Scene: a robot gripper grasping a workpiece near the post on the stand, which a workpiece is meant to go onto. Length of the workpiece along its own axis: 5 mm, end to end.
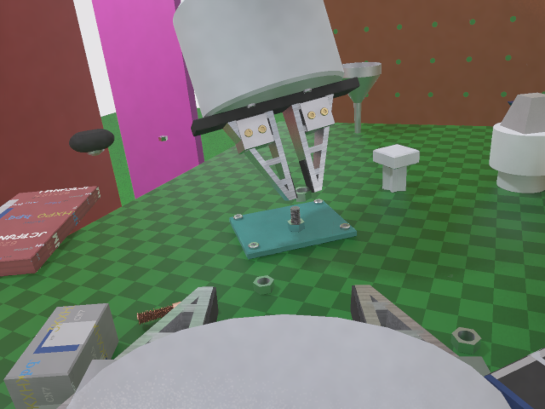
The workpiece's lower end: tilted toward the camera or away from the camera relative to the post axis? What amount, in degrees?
2.6 degrees away

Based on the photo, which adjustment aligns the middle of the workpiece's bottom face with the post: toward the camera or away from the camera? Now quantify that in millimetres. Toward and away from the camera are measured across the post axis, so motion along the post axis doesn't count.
12.9 mm away

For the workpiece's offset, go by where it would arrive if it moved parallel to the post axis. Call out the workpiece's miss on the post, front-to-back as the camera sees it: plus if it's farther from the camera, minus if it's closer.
-12.9 mm

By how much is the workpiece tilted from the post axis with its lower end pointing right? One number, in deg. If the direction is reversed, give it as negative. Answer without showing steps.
3.1

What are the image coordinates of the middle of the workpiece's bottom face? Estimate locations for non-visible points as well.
[302, 198]

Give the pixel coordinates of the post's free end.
[294, 207]

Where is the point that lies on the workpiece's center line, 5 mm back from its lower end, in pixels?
[301, 190]

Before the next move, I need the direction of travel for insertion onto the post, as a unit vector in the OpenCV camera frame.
[0.08, 0.92, 0.39]

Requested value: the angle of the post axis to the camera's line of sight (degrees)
66.4

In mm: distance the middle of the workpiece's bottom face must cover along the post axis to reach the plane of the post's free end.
11.7 mm

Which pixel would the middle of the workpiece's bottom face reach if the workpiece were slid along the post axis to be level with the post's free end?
[303, 215]

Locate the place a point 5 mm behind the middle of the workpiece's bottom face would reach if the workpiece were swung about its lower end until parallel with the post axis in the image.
[302, 190]
